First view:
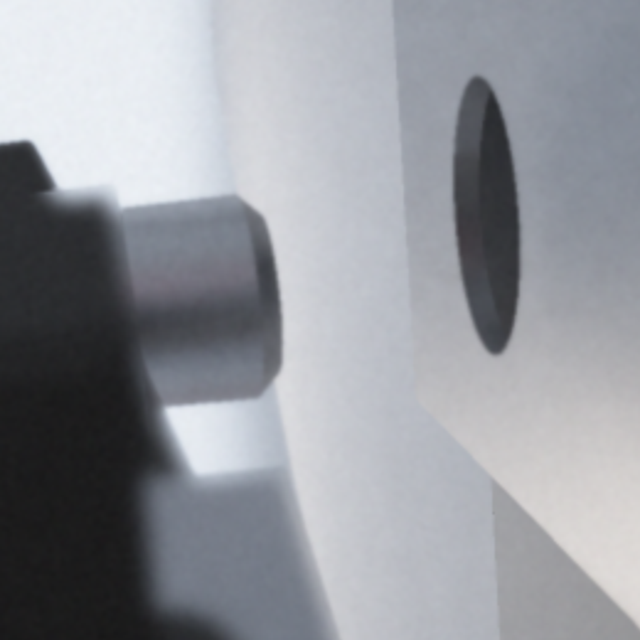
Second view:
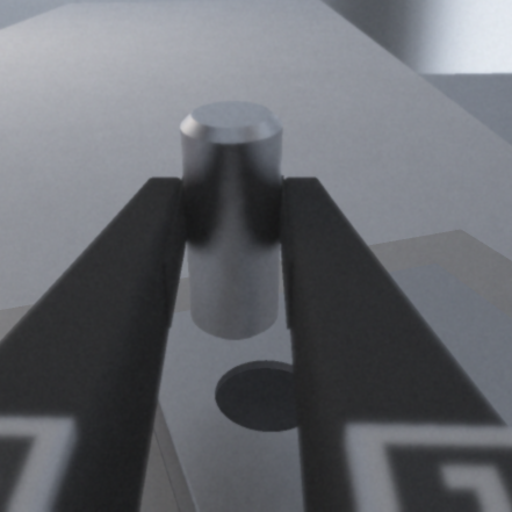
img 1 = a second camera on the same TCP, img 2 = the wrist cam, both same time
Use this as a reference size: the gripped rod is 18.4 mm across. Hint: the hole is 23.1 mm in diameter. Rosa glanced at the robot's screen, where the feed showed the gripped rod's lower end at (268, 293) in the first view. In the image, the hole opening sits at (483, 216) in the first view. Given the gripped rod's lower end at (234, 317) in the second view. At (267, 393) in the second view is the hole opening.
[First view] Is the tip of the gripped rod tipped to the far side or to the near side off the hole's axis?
far side
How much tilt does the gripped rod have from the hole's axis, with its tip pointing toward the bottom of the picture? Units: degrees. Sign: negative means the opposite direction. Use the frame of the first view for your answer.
-2
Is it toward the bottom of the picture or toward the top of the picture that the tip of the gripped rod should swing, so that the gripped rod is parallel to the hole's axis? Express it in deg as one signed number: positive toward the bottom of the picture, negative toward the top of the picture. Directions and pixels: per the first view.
2
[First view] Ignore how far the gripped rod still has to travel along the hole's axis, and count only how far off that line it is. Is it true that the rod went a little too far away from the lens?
Yes
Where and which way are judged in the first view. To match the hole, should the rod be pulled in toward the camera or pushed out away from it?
Pulled in
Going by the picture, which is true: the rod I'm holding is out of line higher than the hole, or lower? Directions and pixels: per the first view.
lower
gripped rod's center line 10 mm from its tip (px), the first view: (155, 305)
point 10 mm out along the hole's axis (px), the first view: (358, 226)
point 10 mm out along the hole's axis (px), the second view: (268, 355)
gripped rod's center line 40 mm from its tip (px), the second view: (231, 140)
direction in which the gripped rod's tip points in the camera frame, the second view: [0.03, 0.89, 0.45]
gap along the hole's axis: 17.3 mm
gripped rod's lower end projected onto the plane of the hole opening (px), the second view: (235, 384)
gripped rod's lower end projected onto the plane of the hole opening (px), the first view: (473, 278)
